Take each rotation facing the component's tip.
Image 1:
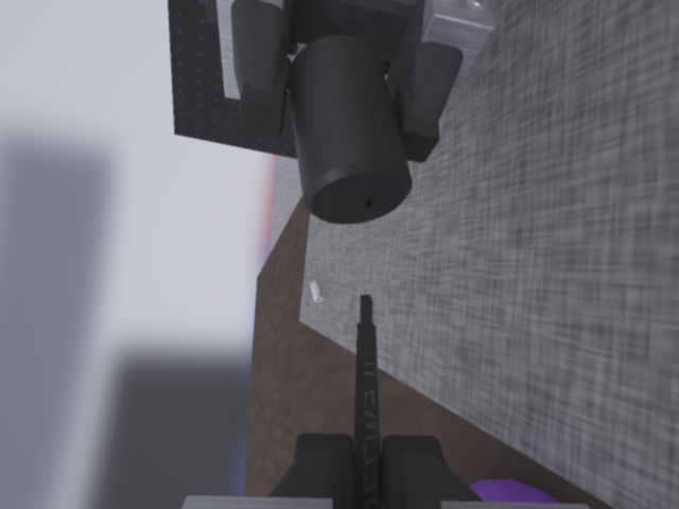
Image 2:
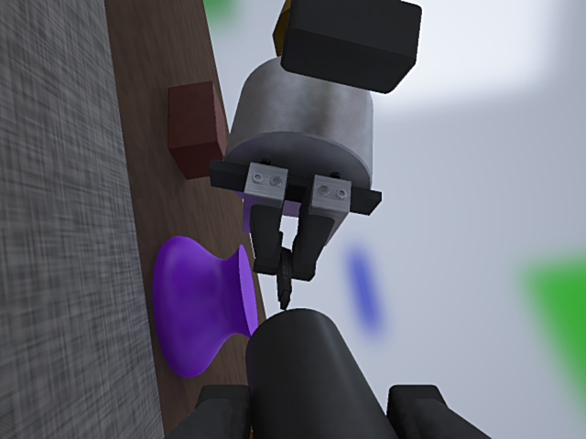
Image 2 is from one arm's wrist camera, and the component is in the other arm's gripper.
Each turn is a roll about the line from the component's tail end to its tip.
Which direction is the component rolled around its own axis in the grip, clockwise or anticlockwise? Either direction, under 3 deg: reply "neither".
clockwise
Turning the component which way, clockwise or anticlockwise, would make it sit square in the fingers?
anticlockwise
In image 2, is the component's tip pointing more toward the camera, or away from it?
toward
